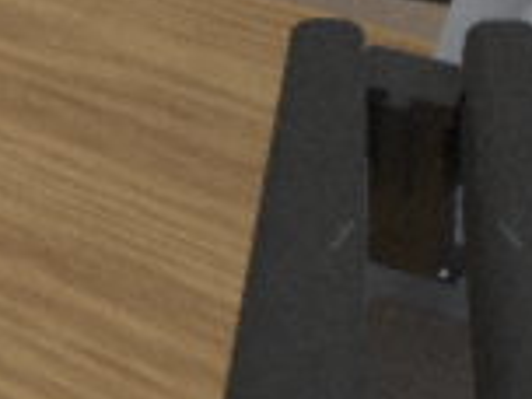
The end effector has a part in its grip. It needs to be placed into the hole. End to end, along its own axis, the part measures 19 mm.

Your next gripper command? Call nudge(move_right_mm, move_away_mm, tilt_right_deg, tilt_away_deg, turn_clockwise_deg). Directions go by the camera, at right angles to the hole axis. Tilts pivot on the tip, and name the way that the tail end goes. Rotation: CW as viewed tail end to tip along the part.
nudge(1.9, 3.0, -9, 6, 10)
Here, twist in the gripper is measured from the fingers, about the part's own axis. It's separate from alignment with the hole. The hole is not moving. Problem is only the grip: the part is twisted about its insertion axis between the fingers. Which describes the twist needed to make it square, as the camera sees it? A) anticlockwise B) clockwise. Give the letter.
A
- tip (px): (405, 253)
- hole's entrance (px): (429, 257)
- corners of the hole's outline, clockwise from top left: (405, 229), (483, 249), (454, 286), (375, 265)
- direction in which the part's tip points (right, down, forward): [0.01, 0.83, 0.56]
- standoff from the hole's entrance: 3.2 mm
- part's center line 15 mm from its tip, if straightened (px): (376, 102)
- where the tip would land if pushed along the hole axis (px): (410, 284)
